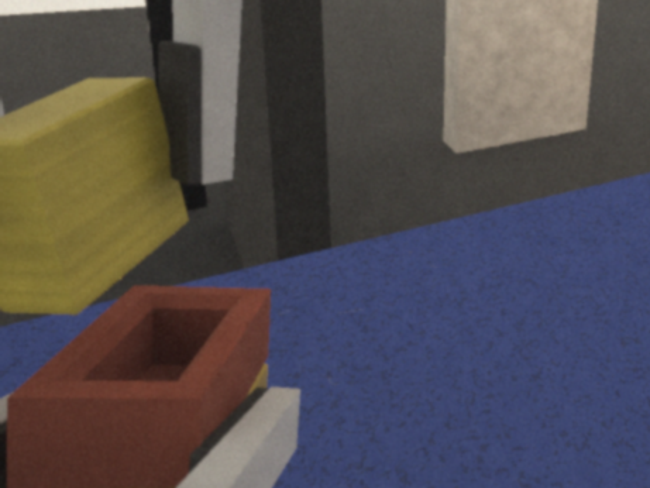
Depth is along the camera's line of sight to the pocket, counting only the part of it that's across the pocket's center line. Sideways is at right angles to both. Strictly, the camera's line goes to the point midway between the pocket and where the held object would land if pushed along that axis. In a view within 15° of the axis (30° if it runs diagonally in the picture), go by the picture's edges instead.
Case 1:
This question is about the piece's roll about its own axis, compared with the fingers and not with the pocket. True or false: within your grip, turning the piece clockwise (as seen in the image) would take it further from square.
False

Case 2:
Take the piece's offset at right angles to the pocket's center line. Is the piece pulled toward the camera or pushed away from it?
pulled

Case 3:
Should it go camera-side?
No.

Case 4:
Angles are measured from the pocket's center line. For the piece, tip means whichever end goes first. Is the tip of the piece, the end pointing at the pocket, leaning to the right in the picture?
Yes

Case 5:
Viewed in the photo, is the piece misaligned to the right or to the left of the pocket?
Left

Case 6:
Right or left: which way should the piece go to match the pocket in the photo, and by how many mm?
Right, 8.3 mm

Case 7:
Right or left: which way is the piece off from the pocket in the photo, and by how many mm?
Left, 8.3 mm

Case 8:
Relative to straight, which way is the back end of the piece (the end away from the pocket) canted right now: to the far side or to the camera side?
Camera side

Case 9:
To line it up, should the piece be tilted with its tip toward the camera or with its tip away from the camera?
Tilt it 7° with its tip toward the camera.

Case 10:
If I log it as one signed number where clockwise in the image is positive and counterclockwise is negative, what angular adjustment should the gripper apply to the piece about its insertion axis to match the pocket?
-15°

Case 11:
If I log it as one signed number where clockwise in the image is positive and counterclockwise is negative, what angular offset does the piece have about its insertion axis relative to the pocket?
15°

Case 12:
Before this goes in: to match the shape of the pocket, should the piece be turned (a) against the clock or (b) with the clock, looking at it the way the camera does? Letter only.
a
